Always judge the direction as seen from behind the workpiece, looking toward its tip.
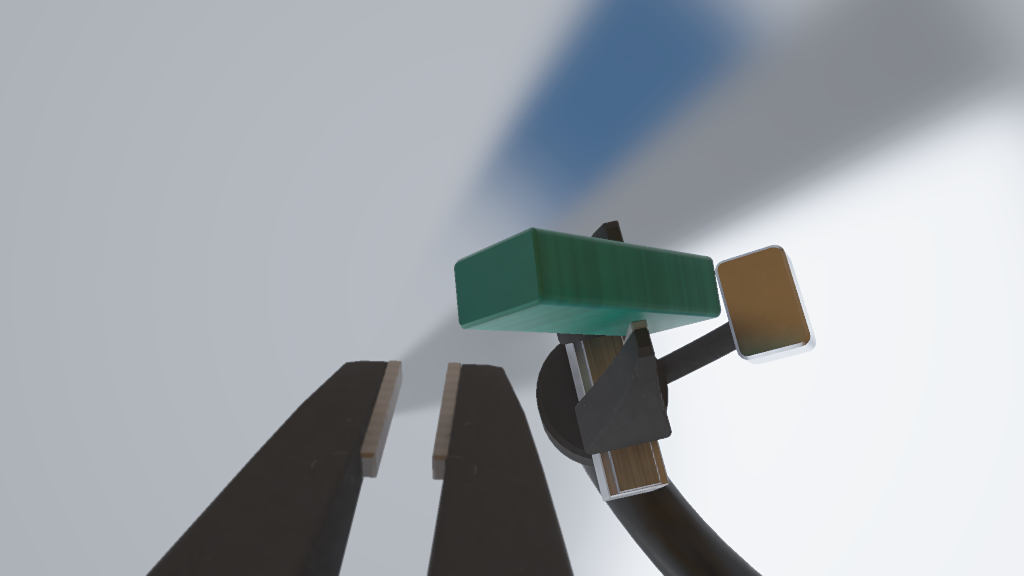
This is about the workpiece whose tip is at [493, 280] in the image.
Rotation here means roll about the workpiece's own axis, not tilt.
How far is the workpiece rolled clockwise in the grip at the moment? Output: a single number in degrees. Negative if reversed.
-8

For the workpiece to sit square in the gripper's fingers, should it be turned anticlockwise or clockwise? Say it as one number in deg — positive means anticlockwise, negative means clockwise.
-8
